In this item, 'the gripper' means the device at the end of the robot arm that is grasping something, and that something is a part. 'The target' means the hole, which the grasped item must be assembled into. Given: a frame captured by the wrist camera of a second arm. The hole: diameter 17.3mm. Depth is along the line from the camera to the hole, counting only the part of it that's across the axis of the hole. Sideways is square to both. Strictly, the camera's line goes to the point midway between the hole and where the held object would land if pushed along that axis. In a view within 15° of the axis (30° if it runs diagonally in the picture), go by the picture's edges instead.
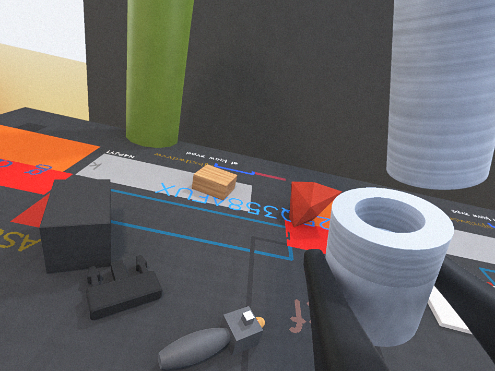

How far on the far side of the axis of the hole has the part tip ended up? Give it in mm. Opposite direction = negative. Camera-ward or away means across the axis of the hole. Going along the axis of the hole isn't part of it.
-14.2
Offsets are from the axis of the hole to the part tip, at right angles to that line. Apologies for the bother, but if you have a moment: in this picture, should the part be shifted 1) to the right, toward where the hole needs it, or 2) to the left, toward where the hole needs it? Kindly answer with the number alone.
2
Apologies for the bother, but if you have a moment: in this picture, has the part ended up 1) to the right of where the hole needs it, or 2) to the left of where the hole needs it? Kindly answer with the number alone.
1
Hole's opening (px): [388, 213]
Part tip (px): [433, 168]
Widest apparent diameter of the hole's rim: 72 px
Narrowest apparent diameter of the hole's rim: 33 px
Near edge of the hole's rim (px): [382, 230]
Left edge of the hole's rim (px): [355, 205]
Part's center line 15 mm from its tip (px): [443, 87]
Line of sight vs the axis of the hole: 60°
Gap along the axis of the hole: 20.2 mm
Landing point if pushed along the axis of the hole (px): [408, 251]
